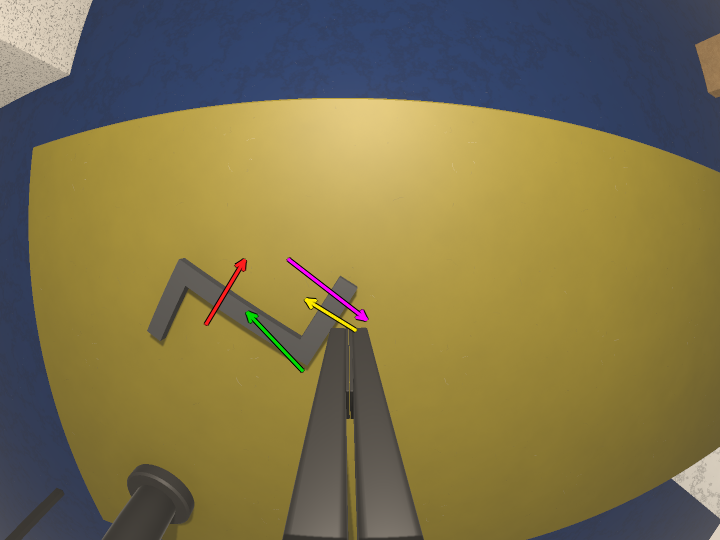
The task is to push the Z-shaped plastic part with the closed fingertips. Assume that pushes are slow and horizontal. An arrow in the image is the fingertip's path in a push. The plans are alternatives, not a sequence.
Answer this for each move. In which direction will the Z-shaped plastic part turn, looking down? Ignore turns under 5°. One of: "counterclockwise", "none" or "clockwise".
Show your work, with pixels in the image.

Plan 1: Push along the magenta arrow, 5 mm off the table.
Center of mass: (242, 311)
Path: (288, 259) to (365, 319)
Looking along the push, its line passes 62 mm left of the center of mass.
Pushing on the left turns it clockwise.
Answer: clockwise

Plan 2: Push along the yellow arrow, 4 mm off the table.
Center of mass: (242, 311)
Path: (355, 330) to (306, 300)
Looking along the push, its line passes 40 mm right of the center of mass.
Pushing on the right turns it counterclockwise.
Answer: counterclockwise

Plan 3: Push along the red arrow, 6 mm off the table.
Center of mass: (242, 311)
Path: (206, 323) to (244, 260)
Looking along the push, its line passes 22 mm left of the center of mass.
Pushing on the left turns it clockwise.
Answer: clockwise
